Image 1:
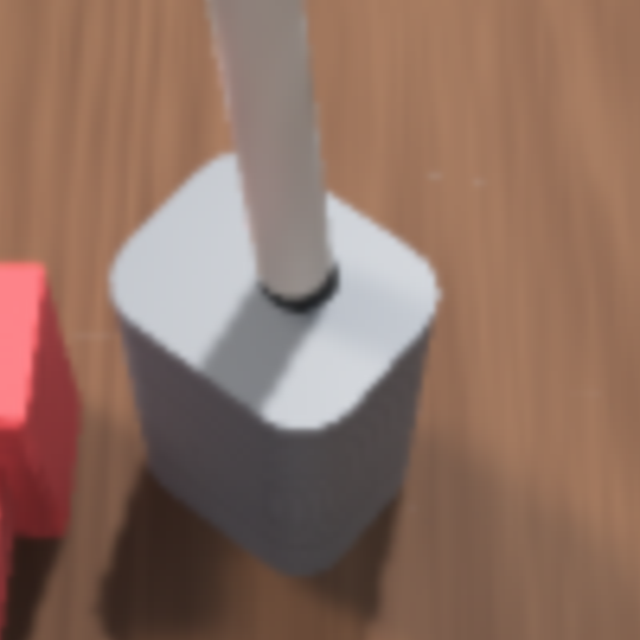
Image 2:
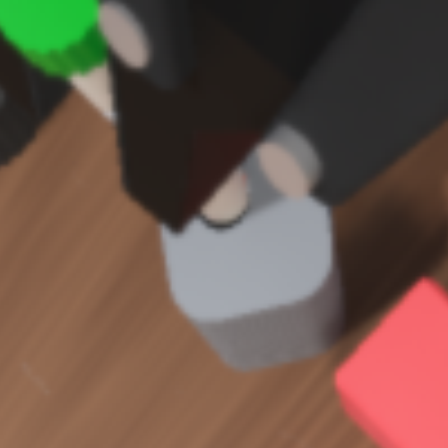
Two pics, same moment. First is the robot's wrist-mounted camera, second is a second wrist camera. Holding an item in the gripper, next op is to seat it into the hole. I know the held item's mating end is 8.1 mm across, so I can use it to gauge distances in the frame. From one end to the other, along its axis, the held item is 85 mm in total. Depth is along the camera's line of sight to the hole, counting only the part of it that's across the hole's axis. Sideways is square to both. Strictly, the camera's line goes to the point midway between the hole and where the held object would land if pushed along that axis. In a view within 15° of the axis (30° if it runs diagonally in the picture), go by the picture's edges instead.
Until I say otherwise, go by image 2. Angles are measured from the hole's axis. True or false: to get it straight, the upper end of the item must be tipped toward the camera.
False
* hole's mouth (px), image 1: [299, 277]
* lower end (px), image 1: [295, 269]
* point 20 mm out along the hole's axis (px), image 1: [300, 157]
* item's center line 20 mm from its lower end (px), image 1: [274, 129]
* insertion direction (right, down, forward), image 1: [0.02, 0.32, 0.95]
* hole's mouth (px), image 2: [222, 199]
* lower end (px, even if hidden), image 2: [224, 193]
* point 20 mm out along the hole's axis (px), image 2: [198, 147]
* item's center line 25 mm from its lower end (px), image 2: [193, 156]
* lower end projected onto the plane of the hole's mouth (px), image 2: [226, 198]
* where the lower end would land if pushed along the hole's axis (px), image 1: [295, 280]

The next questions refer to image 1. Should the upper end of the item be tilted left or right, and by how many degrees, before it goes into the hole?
Right, 6 degrees

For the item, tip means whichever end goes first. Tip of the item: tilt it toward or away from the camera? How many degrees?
Away, 6°

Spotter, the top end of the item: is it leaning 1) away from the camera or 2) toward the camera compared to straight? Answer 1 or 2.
1
